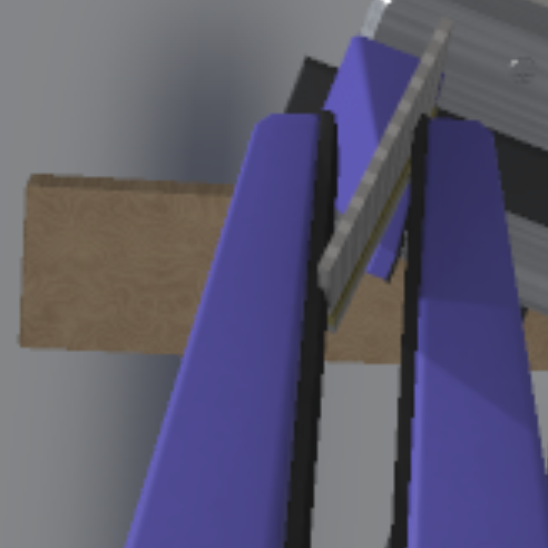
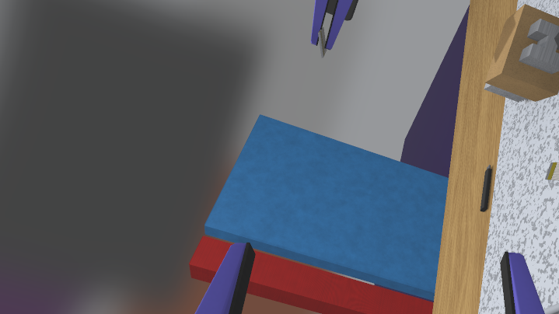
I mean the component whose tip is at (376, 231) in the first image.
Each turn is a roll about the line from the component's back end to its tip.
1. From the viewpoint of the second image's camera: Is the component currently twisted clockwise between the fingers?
No
